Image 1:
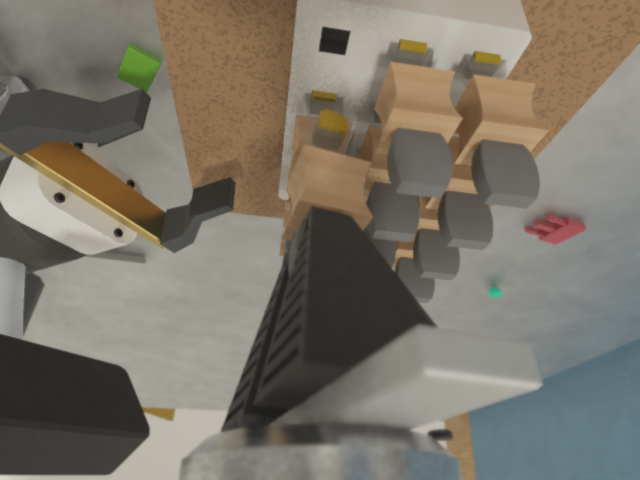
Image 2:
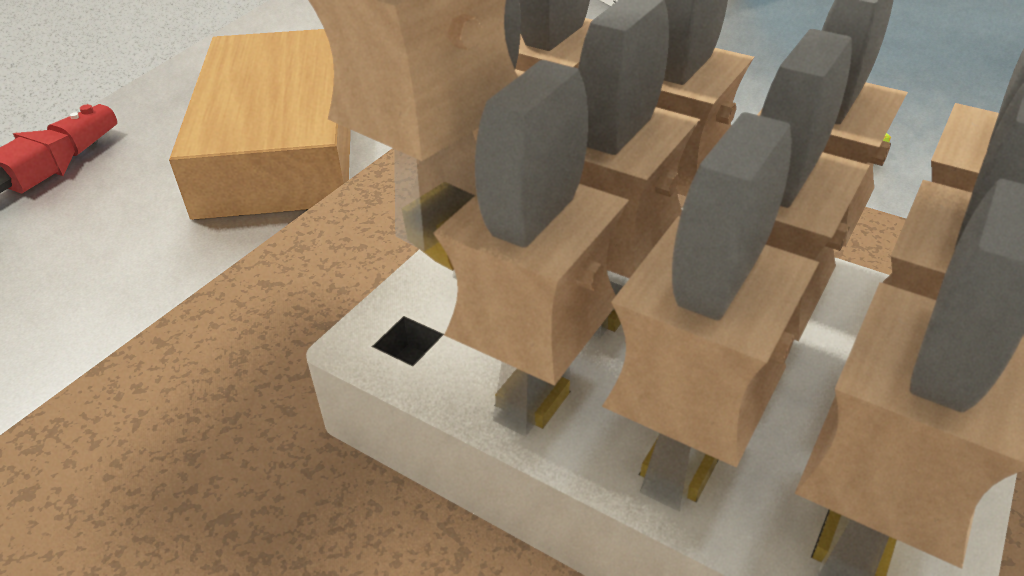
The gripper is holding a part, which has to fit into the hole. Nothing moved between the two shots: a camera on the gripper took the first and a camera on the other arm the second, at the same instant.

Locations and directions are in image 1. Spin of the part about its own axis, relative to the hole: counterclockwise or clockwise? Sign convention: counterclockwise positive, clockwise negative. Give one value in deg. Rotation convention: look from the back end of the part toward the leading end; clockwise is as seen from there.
-10
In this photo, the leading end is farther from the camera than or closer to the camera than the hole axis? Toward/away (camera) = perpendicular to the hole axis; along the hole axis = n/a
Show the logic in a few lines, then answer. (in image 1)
Image 1: leading end at (330, 115), hole at (334, 41)
Image 2: leading end at (452, 259), hole at (408, 340)
Let g be the gap along the axis, d the offset away from image 1's camera, and s the offset to the right in image 1
s ≈ -0.3 mm
In image 1 it looks 23.9 mm out along the axis: 0.58 g + 0.81 d = 23.9
In image 2 it looks 12.4 mm out along the axis: 0.71 g - 0.41 d + 0.57 s = 12.4
Solving: g = 24.6 mm, d = 11.9 mm
Answer: Farther
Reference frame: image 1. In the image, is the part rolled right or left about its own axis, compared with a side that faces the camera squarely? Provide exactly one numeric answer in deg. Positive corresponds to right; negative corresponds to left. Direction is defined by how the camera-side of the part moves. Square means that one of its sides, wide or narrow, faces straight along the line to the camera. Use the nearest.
17
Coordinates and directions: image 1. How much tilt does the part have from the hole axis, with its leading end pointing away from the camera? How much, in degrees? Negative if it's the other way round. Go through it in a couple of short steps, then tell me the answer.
Leading end at (330, 115)
30 mm back along its center line: (327, 178)
If it were straight, that would be at (327, 182)
The difference has a component of 3.8 px closer to the camera
At about 1.89 px/mm, that's 3.8 / 1.89 = 2.0 mm
Its back end leans asin(2.0 / 30) = 4° that way, so its leading end points farther from the camera
Answer: 4
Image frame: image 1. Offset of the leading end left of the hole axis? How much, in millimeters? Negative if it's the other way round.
0.3
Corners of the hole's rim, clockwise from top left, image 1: (322, 26), (350, 30), (345, 55), (318, 51)
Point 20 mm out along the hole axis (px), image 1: (332, 79)
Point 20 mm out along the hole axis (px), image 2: (396, 261)
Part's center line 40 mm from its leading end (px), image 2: (416, 32)
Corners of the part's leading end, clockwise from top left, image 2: (434, 261), (452, 249), (470, 258), (452, 271)
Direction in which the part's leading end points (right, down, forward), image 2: [0.08, 0.76, 0.64]
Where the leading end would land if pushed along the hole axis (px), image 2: (461, 359)
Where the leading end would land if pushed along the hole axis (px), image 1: (332, 68)
